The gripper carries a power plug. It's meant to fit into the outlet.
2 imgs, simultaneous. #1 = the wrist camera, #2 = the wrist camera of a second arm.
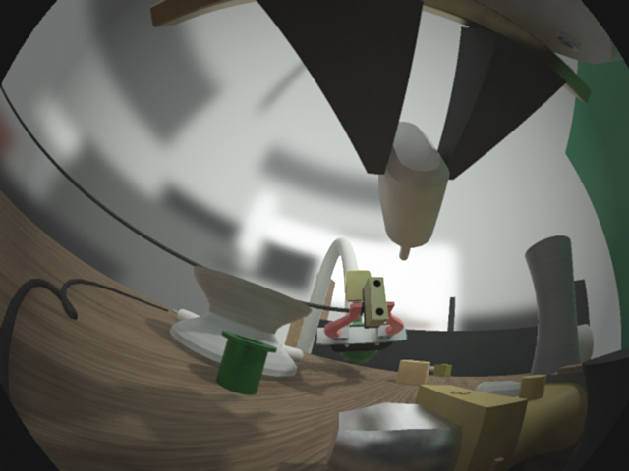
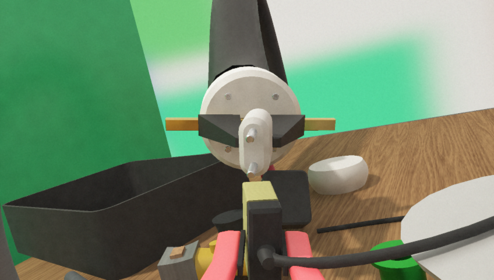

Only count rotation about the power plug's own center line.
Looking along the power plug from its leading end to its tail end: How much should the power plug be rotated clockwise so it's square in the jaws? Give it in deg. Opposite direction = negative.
2

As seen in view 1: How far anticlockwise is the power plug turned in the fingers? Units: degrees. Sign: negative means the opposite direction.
-2

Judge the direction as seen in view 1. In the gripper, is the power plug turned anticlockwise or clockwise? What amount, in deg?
2° clockwise
